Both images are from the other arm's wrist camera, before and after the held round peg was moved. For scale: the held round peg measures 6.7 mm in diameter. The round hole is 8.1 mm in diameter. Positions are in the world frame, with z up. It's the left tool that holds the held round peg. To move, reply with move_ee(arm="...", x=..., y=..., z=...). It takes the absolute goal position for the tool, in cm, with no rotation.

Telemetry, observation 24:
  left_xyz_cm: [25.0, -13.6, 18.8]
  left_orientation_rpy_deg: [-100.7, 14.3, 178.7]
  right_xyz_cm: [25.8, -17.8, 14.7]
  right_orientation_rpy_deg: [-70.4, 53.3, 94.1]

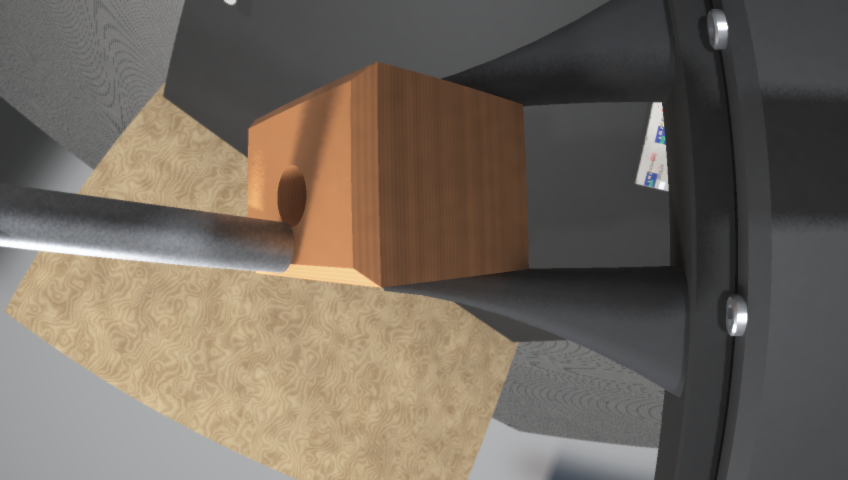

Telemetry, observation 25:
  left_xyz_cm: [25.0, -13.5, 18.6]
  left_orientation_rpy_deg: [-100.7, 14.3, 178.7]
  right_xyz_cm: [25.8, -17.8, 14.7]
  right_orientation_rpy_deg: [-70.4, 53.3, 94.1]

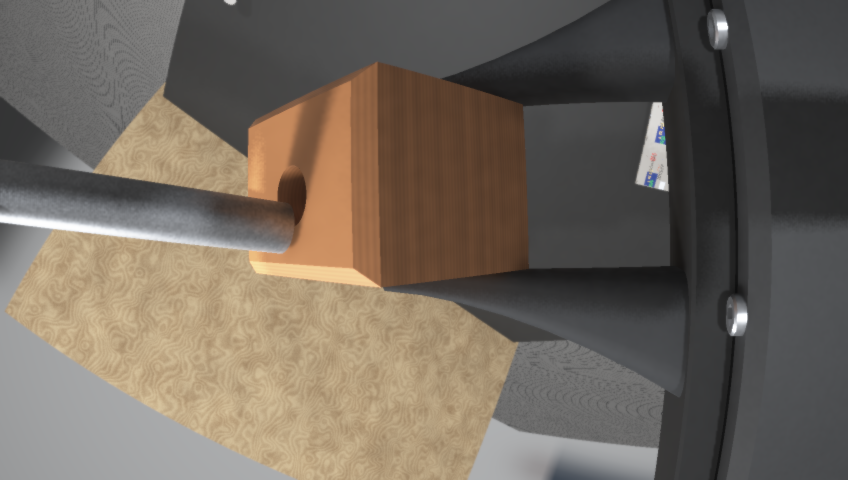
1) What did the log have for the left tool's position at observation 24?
[25.0, -13.6, 18.8]
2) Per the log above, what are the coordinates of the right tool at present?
[25.8, -17.8, 14.7]
